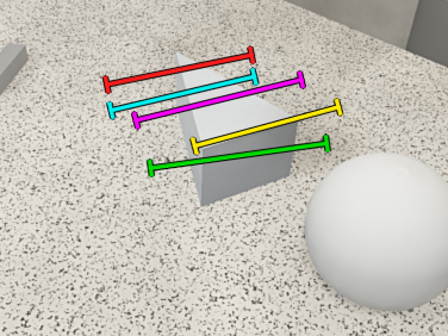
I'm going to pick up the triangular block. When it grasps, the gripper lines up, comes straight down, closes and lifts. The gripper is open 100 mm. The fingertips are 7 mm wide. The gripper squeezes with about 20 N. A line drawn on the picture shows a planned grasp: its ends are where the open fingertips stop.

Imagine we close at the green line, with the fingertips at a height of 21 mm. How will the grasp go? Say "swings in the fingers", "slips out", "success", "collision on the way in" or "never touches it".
success
